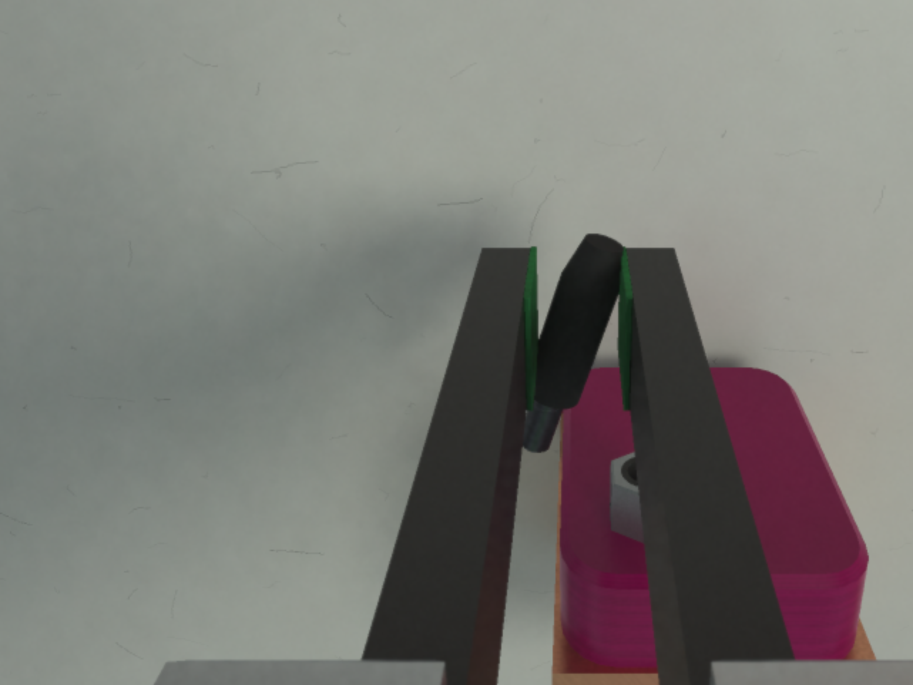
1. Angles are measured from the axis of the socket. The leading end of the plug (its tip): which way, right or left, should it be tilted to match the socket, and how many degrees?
Right, 18°

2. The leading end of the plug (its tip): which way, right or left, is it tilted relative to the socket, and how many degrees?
Left, 18°

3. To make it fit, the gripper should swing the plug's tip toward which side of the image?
Right

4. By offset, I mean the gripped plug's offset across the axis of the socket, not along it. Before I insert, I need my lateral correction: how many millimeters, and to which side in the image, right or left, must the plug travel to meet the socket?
18.5 mm, right

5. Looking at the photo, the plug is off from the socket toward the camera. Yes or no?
No
